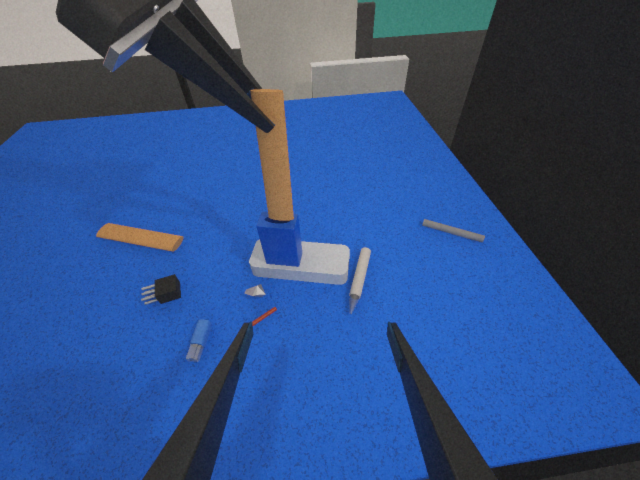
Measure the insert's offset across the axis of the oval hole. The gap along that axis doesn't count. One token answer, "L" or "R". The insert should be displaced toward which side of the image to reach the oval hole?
L
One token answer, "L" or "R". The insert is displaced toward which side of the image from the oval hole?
R
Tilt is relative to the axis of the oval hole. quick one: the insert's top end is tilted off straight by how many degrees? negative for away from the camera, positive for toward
-9°
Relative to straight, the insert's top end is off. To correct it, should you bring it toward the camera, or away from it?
toward
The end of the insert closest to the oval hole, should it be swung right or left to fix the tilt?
It should be swung right.
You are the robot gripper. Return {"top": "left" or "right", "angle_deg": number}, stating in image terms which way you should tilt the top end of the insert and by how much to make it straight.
{"top": "left", "angle_deg": 3}
